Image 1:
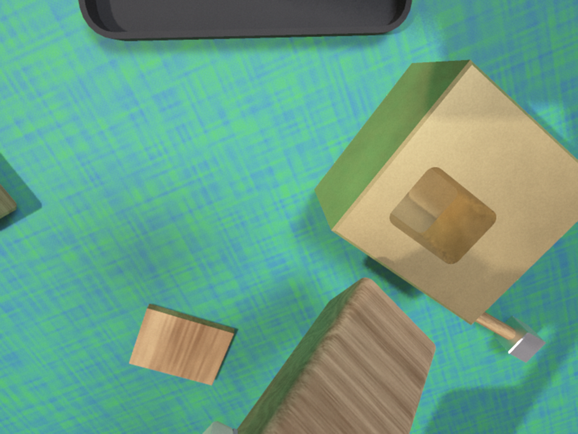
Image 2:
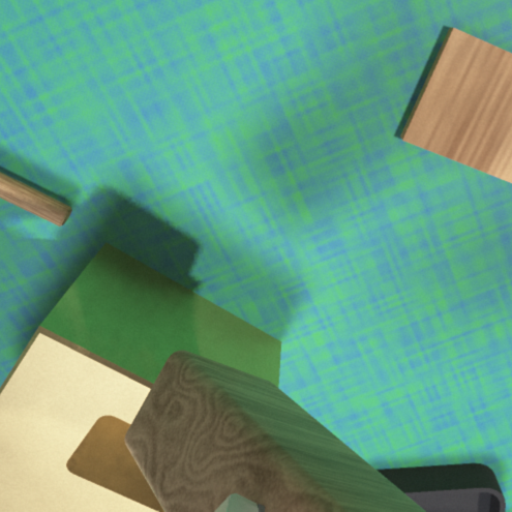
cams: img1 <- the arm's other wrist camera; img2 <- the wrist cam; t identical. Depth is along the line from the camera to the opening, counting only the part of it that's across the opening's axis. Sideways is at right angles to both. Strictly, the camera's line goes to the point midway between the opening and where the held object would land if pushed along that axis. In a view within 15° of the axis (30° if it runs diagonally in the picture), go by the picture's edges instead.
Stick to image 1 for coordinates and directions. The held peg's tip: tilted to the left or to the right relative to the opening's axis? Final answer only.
Right

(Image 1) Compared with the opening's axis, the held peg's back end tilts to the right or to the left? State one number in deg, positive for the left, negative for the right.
31.0

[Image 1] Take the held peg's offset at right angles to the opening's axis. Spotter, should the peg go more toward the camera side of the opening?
Yes

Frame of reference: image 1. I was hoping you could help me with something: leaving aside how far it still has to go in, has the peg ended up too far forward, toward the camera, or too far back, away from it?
back
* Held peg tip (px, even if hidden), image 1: (379, 323)
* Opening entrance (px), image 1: (443, 218)
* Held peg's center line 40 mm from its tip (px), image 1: (335, 408)
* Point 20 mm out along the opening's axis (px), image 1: (469, 239)
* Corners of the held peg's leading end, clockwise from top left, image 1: (329, 303), (368, 276), (435, 345), (389, 366)
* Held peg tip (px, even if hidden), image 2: (204, 410)
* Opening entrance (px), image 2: (136, 465)
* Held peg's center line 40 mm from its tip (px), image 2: (282, 499)
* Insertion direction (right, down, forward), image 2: [-0.06, -0.35, 0.93]
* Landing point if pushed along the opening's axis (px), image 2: (213, 369)
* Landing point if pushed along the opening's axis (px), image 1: (368, 298)

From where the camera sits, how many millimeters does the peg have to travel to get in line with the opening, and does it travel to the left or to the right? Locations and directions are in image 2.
13.8 mm, to the left
